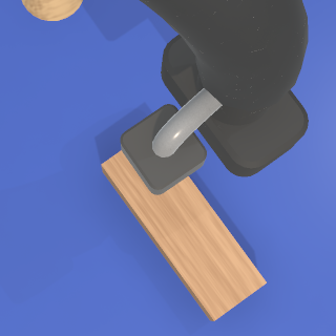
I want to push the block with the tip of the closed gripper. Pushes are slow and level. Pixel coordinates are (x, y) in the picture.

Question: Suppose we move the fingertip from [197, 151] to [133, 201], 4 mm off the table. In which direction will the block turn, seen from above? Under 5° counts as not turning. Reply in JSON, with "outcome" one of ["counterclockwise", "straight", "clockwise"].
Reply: {"outcome": "counterclockwise"}
